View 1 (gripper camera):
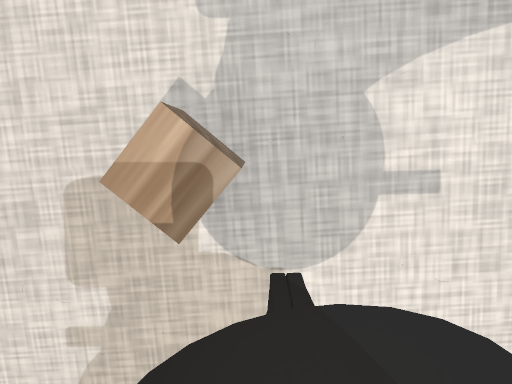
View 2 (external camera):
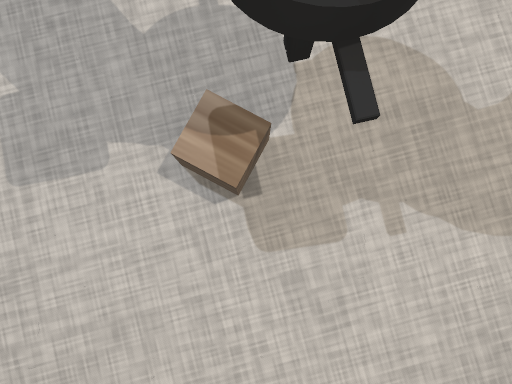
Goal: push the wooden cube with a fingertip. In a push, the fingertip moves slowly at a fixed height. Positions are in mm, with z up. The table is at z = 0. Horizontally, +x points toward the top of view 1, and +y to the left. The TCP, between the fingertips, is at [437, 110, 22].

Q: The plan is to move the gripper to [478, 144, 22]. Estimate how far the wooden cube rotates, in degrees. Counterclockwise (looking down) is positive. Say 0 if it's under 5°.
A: 0

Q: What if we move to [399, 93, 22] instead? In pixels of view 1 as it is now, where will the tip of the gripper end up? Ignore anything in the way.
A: [322, 367]

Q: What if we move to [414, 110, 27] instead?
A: [286, 343]

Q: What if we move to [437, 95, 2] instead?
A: [313, 268]

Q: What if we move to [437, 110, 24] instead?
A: [287, 287]

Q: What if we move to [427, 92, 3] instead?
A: [319, 289]

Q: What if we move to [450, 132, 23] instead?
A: [235, 257]
